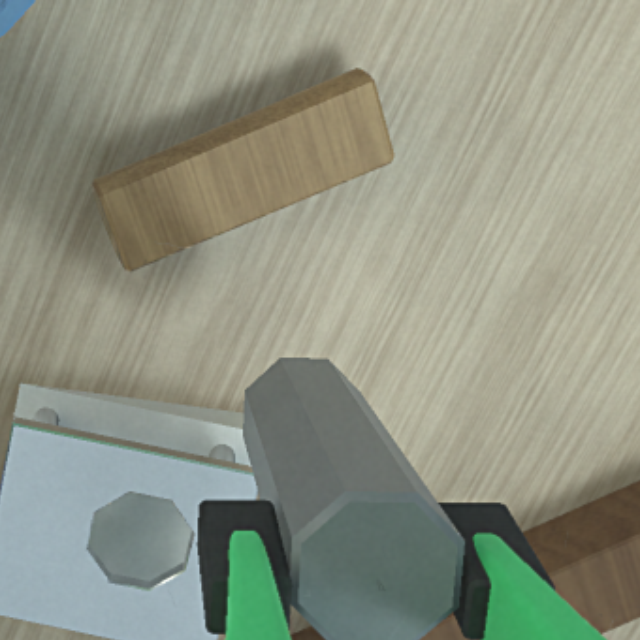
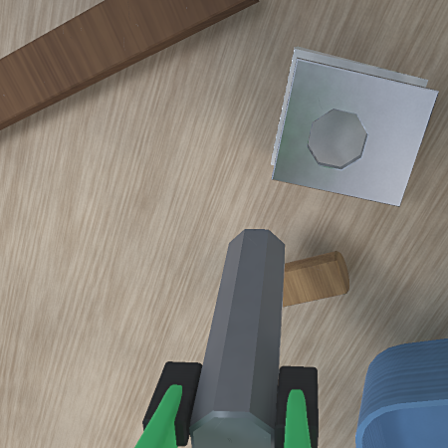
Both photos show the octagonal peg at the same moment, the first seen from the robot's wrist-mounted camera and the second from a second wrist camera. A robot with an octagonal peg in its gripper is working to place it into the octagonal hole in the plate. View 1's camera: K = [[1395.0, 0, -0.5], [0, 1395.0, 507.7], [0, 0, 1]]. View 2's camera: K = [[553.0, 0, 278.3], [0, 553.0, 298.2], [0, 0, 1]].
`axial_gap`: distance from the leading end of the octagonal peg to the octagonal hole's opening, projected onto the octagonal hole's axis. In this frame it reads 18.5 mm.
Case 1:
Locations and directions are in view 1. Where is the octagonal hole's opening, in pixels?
(139, 541)

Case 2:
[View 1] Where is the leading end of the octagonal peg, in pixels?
(300, 412)

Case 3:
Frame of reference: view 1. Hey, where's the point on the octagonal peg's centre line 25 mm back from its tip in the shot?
(318, 451)

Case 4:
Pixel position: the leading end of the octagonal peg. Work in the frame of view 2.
(257, 252)

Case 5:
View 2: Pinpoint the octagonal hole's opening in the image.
(337, 140)

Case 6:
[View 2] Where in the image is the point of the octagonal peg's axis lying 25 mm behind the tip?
(251, 296)

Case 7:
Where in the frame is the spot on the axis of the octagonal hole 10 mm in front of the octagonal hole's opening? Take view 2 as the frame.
(339, 148)

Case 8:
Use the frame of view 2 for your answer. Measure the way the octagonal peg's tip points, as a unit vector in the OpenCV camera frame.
[0.04, -0.59, 0.81]

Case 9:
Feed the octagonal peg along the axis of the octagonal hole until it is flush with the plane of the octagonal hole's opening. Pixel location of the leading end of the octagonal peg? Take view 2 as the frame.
(260, 230)

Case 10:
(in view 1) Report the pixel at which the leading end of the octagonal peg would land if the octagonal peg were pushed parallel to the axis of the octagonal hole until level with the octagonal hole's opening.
(291, 377)

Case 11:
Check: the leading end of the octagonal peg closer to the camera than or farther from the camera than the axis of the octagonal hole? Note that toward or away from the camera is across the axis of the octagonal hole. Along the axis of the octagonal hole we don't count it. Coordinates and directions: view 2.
Farther

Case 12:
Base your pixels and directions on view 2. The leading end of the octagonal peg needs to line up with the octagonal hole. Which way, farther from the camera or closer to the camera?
Closer

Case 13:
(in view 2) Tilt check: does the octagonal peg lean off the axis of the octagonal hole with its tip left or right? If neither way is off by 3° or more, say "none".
none

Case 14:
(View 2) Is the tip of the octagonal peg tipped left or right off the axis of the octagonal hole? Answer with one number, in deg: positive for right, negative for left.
1

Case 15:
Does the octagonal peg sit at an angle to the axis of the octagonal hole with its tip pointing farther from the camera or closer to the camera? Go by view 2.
Closer

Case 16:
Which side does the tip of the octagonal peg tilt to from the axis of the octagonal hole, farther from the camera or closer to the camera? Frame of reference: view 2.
Closer
